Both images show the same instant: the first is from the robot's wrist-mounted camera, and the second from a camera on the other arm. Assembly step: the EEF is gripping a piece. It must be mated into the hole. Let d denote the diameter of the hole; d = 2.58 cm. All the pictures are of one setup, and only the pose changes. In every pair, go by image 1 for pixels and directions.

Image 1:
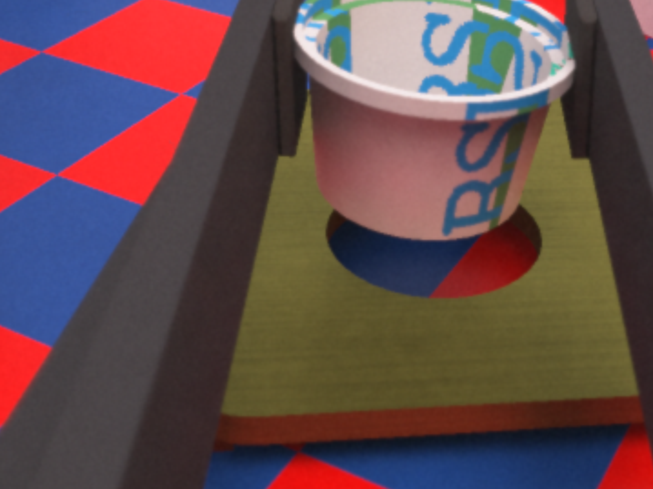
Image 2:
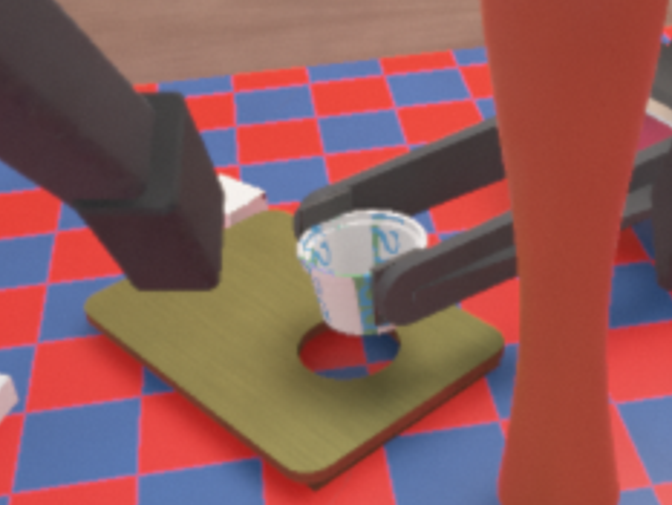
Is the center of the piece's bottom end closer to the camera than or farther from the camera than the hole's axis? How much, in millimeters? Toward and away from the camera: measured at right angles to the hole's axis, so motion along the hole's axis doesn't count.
Closer, 6 mm
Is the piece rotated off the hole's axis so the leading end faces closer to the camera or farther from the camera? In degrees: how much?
0 degrees
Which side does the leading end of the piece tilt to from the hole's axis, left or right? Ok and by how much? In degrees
Left, 3 degrees
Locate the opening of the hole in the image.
[433, 232]

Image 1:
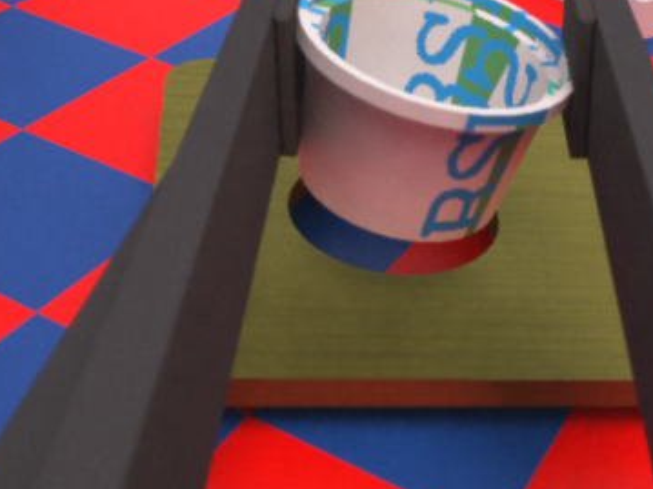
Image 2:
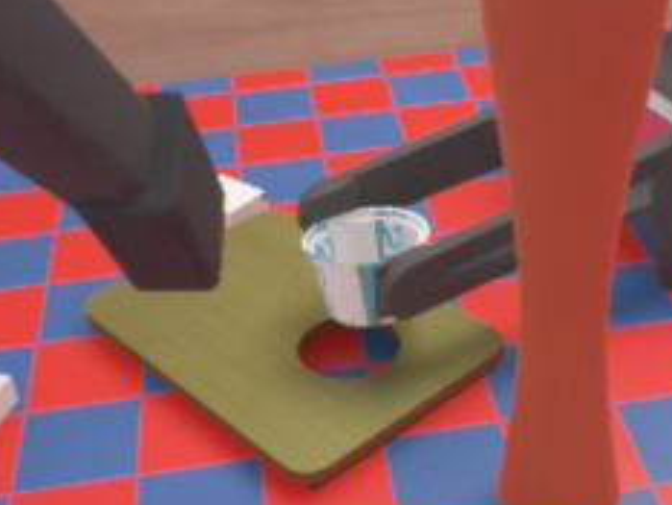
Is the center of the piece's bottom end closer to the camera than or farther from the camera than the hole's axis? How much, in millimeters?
Closer, 8 mm
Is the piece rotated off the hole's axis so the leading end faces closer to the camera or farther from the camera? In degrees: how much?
Farther, 1 degree
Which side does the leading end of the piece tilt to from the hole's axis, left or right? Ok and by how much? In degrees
Left, 7 degrees
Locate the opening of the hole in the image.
[393, 209]

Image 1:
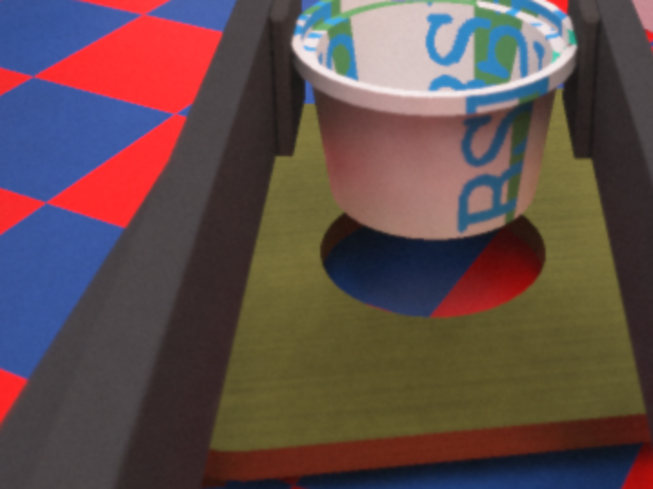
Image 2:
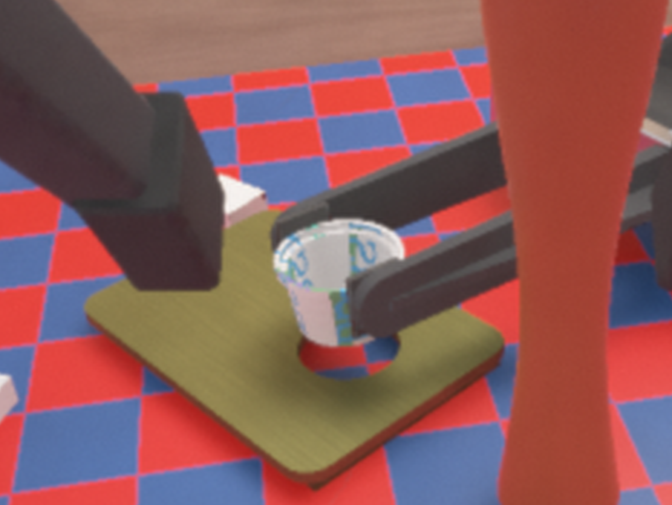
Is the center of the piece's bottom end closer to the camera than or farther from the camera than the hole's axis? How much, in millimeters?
0 mm
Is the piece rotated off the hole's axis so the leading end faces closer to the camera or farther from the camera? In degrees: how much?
0 degrees
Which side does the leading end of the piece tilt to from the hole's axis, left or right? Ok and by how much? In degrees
0 degrees
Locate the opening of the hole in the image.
[432, 247]

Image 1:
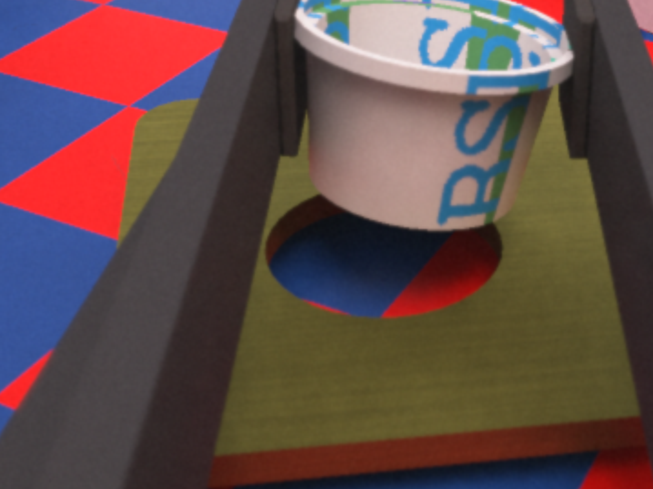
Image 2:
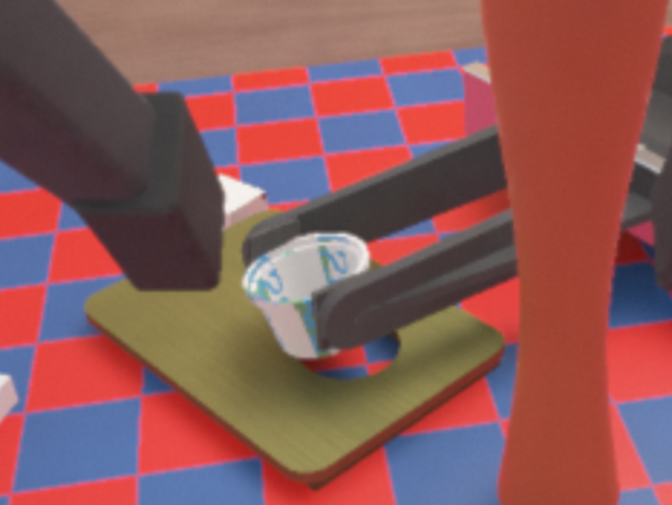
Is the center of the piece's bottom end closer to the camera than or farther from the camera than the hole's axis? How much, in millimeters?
Farther, 4 mm
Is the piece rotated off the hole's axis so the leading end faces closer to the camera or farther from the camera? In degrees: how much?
Closer, 6 degrees
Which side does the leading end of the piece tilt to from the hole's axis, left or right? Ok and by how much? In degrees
Left, 8 degrees
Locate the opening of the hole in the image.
[384, 243]
